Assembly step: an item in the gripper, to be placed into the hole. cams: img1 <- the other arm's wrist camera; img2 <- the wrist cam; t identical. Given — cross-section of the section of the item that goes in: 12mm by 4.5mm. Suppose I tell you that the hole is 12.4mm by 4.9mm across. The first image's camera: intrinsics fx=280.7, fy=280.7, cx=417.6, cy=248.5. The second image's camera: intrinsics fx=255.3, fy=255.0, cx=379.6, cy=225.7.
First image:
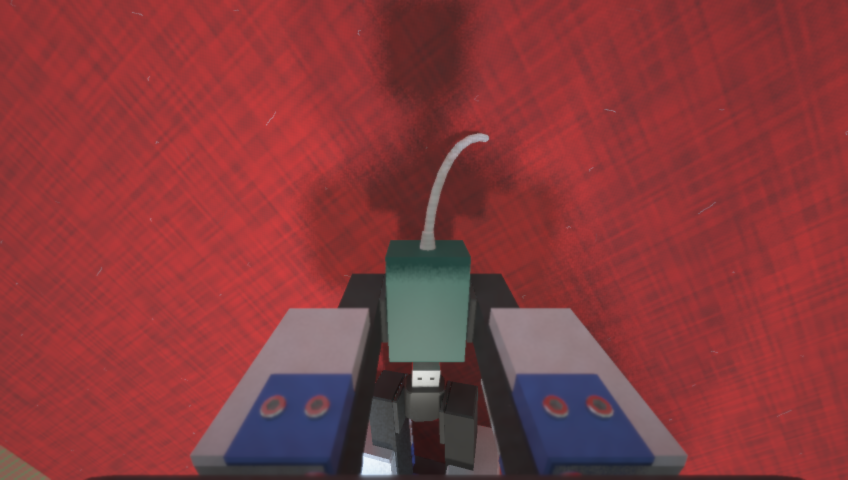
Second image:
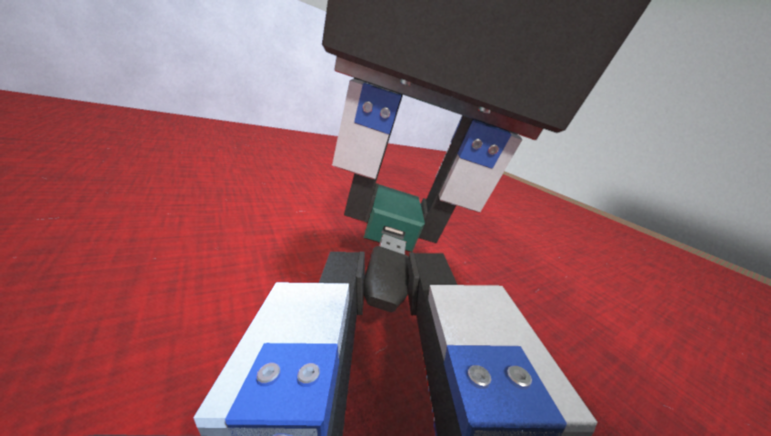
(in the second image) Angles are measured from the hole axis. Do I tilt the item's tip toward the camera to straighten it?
No.
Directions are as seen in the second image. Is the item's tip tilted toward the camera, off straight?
Yes.
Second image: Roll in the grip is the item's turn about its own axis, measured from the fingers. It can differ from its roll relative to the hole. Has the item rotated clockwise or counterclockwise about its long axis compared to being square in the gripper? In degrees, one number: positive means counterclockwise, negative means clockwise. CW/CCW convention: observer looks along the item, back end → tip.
-17
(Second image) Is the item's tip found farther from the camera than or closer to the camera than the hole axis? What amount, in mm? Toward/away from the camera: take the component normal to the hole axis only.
Closer, 0.1 mm
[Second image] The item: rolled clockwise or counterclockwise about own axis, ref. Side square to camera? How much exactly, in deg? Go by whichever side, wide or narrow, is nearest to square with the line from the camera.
Clockwise, 12 deg
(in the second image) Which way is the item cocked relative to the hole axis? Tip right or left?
Right
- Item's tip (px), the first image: (426, 365)
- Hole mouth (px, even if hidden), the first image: (426, 348)
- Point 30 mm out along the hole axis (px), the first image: (425, 403)
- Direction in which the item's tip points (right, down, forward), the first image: [0.03, -0.85, -0.52]
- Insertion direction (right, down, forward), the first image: [0.00, -0.94, -0.33]
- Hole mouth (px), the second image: (393, 232)
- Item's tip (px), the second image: (393, 240)
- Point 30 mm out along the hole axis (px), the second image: (392, 264)
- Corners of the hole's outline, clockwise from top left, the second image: (383, 225), (405, 232), (402, 239), (381, 233)
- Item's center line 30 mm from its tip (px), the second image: (385, 287)
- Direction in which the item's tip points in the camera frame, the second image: [0.15, -0.60, 0.79]
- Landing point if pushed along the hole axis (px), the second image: (393, 232)
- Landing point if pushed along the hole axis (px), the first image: (426, 348)
